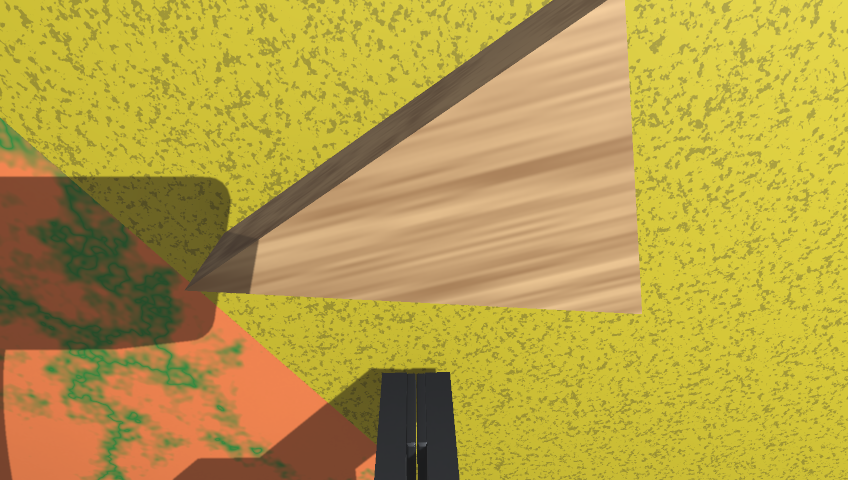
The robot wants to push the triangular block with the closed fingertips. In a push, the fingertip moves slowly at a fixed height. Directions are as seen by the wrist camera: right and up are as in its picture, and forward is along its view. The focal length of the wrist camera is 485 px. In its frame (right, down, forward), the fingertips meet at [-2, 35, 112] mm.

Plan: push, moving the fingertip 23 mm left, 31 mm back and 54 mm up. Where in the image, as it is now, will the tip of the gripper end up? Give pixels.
[274, 128]

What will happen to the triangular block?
It slides, and turns clockwise by about 40° (seen from above).
